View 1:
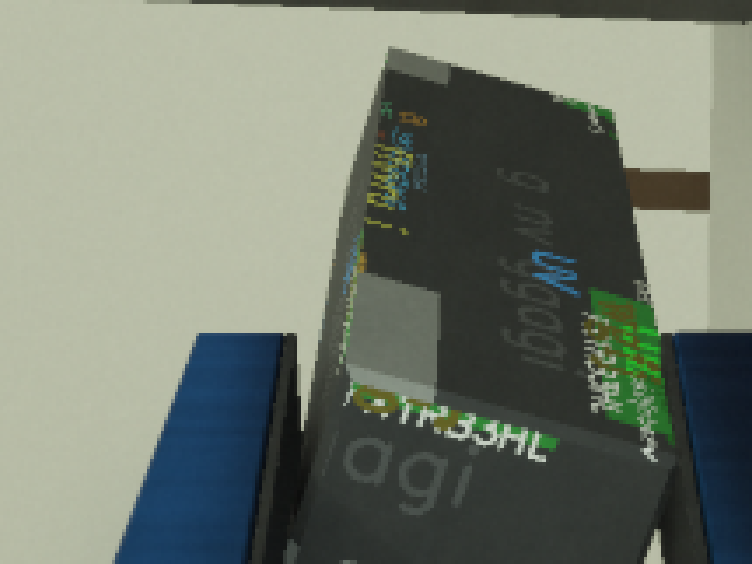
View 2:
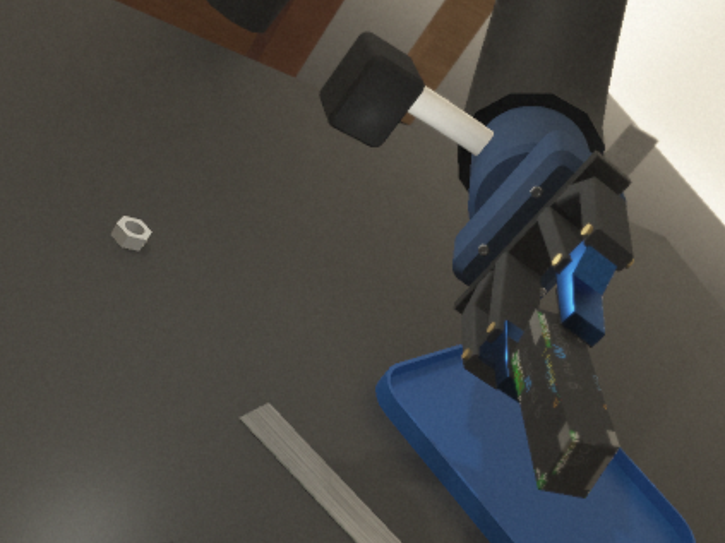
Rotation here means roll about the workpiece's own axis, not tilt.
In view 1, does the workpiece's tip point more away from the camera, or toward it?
Away
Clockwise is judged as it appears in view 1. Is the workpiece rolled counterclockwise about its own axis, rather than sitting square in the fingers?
No
